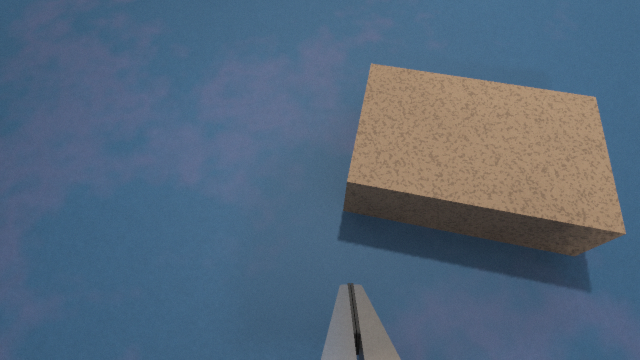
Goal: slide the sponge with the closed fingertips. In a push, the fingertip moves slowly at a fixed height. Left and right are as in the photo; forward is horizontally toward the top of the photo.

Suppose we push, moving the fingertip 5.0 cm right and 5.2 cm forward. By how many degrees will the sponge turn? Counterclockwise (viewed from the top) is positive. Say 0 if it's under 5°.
0
